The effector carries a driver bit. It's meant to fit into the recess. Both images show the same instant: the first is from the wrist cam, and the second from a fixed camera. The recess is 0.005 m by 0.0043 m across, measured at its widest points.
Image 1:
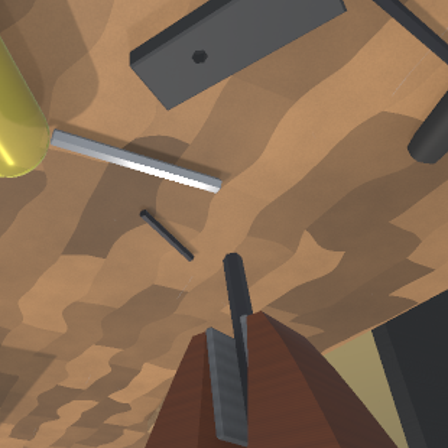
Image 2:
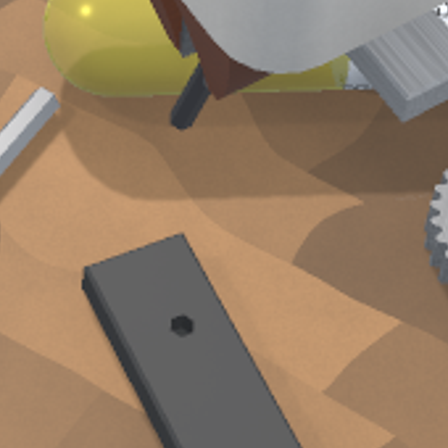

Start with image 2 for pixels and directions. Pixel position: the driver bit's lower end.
(179, 121)
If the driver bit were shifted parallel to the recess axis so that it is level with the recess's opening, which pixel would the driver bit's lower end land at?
(154, 332)
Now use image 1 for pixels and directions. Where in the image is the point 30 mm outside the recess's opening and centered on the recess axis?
(207, 122)
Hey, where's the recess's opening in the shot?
(199, 56)
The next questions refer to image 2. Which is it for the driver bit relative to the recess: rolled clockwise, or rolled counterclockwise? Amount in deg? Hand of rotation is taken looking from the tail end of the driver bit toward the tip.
Unclear from this view: probably between 17.0° clockwise and 11.0° counterclockwise. A closer look or another angle would help.
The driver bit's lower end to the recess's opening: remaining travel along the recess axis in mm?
69 mm
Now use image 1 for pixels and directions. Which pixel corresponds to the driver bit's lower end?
(232, 258)
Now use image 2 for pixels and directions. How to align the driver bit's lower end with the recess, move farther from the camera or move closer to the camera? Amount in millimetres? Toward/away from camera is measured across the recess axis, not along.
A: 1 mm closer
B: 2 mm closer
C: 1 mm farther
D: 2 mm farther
D
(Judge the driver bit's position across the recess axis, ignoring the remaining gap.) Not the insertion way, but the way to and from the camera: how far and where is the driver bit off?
2 mm too close to the camera
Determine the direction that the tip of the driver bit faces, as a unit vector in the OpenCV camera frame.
[-0.22, 0.57, 0.79]
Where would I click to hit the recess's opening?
(182, 325)
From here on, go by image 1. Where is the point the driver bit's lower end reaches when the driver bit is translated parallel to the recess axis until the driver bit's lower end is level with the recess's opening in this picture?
(207, 70)
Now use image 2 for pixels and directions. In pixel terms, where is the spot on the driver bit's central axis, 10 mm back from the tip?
(198, 88)
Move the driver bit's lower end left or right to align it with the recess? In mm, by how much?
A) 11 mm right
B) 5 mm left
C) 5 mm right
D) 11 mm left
C
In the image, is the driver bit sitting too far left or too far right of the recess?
Left
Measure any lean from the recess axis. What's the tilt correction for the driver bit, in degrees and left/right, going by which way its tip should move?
13.9° right
